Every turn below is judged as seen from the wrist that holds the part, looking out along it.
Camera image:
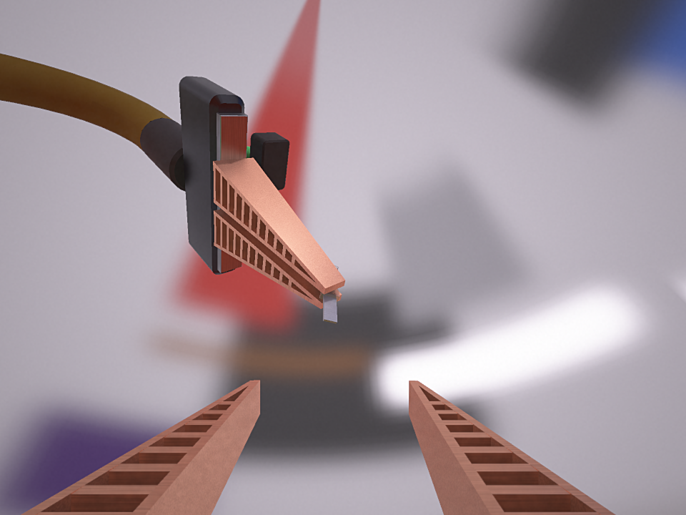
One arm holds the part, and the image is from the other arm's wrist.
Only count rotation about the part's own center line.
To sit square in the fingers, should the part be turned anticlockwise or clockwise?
clockwise
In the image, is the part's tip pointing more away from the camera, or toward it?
toward
